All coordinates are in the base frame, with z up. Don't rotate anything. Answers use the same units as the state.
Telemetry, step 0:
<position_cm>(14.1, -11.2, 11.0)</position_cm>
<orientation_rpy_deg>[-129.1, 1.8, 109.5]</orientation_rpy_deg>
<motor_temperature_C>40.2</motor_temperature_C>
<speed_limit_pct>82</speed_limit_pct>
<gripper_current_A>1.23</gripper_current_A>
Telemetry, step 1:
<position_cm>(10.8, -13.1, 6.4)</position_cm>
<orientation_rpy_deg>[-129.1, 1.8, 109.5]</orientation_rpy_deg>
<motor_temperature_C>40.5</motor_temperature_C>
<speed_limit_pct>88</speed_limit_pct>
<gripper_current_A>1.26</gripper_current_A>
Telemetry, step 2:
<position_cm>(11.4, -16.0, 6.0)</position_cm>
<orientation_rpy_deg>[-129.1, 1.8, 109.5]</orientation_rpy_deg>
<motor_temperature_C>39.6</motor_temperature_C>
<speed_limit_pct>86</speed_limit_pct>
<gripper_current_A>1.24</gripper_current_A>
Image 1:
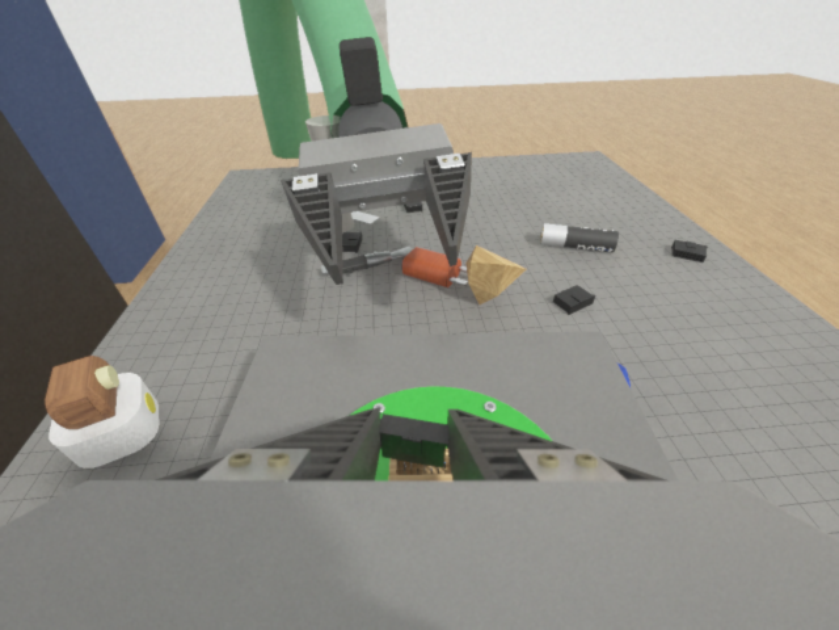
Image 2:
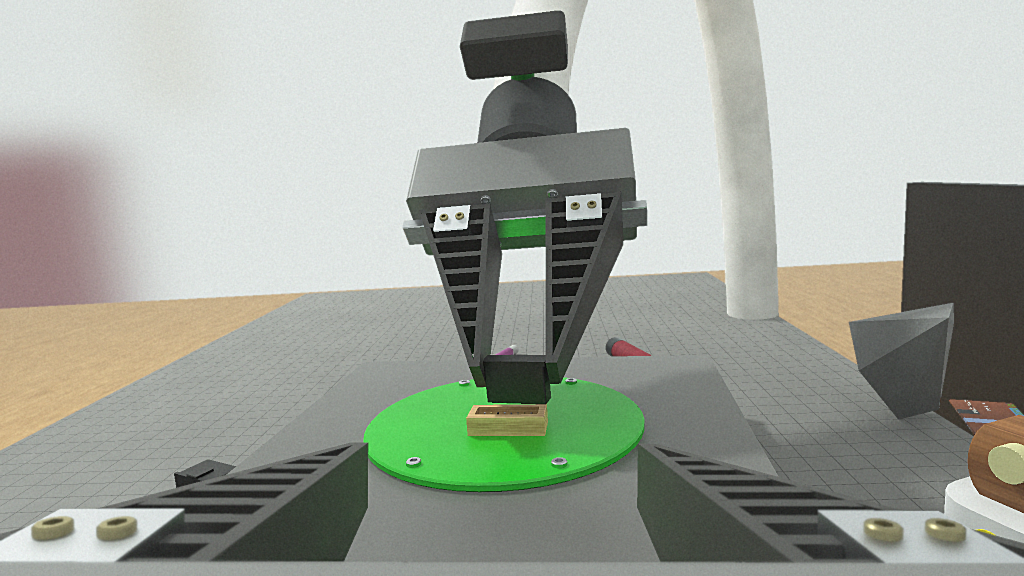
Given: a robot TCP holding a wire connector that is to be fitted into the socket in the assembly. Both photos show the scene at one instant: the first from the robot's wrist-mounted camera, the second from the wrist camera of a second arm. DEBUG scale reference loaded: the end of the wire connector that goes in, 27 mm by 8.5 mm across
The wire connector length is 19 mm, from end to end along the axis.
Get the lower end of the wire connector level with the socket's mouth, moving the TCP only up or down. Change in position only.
(0.0, 0.0, -0.5)
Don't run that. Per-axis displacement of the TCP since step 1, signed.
(0.6, -2.9, -0.4)
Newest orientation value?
[-129.1, 1.8, 109.5]
